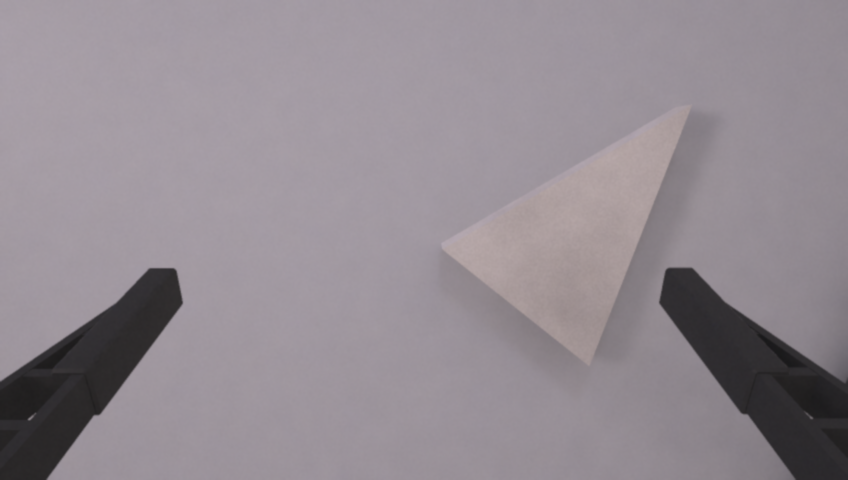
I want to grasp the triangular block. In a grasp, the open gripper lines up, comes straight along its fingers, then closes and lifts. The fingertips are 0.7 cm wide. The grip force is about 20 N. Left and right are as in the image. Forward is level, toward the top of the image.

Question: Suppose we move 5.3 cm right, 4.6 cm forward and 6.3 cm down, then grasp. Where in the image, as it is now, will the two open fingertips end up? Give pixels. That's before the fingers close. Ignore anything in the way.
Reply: [413, 100] and [751, 100]

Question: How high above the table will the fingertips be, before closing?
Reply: 1.7 cm

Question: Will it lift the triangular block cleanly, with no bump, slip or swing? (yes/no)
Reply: no

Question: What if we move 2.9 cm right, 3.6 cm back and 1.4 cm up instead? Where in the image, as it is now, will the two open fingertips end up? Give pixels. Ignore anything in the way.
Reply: [300, 465] and [813, 464]

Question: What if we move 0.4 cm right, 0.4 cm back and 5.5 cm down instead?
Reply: [266, 258] and [603, 258]

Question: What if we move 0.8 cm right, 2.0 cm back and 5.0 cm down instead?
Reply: [274, 310] and [617, 309]

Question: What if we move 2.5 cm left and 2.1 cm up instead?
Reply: [4, 312] and [576, 311]
